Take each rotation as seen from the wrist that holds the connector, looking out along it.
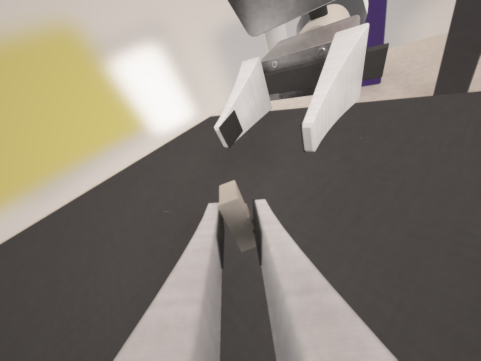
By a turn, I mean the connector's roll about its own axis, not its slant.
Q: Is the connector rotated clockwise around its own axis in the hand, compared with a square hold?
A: No
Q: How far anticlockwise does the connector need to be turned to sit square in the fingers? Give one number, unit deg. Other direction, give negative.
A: -17
